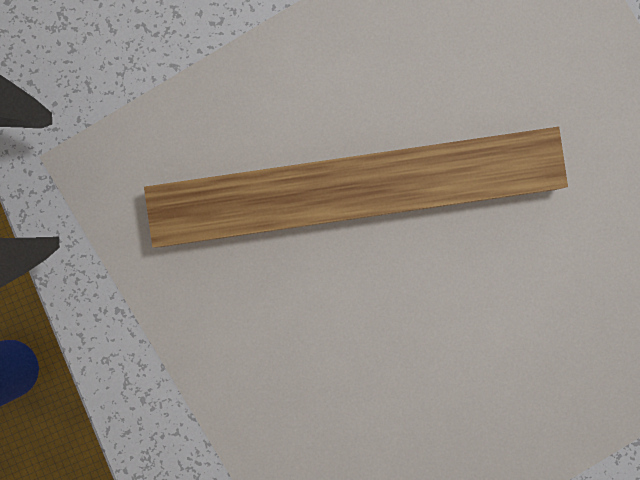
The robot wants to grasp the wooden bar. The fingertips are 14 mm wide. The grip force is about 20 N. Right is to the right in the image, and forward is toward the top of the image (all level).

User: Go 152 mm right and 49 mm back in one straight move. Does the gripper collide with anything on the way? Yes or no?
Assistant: No
